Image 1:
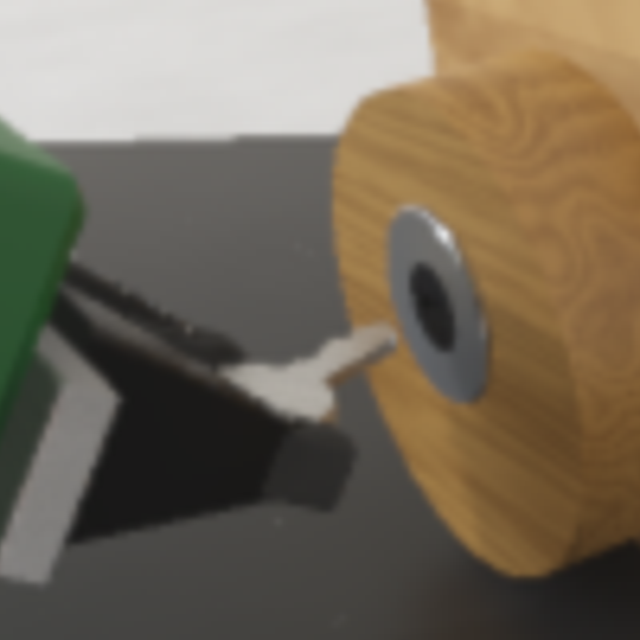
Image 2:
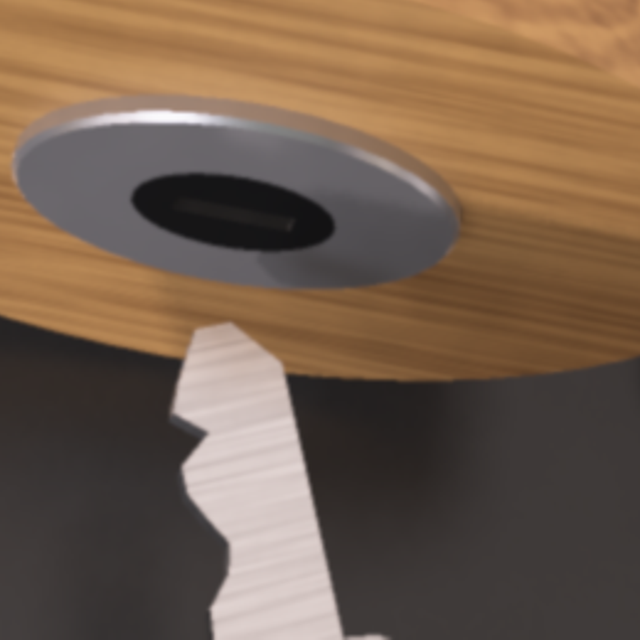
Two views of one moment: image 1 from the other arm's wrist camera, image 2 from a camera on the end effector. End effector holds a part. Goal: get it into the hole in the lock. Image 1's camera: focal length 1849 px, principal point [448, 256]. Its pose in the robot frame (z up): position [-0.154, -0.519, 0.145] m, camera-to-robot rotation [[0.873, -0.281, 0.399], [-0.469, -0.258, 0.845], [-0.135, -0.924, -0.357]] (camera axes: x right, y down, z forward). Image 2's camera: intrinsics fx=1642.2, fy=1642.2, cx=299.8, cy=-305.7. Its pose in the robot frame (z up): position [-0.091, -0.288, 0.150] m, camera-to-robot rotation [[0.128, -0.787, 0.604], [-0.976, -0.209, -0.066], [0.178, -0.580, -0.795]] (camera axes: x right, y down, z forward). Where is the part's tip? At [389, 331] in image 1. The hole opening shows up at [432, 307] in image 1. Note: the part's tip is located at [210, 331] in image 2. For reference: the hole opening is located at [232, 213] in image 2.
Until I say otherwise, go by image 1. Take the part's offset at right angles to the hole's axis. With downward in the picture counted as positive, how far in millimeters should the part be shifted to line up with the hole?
-1.3 mm
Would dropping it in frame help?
No
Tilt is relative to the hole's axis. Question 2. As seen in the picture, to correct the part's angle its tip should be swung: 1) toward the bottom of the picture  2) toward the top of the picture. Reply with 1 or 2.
1
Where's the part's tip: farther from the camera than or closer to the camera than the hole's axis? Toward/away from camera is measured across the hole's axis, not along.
Farther
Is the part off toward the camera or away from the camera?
away from the camera
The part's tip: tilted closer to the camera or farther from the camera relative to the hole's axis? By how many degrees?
20° farther
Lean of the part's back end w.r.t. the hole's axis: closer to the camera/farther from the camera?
Closer
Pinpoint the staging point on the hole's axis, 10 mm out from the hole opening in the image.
[370, 328]
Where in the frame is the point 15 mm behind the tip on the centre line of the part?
[315, 373]
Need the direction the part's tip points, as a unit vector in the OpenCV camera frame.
[0.64, -0.35, 0.68]
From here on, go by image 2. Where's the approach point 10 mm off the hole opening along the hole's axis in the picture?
[208, 371]
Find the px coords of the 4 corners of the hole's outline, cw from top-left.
[175, 195], [295, 218], [288, 231], [170, 209]
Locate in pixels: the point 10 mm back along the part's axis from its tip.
[244, 499]
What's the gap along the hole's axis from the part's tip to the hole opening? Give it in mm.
7.2 mm
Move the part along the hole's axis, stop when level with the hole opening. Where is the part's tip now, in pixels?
[228, 220]
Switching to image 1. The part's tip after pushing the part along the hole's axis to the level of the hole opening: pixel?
[433, 316]
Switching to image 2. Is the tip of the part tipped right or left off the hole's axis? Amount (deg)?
21° left
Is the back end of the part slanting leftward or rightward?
It slants rightward.
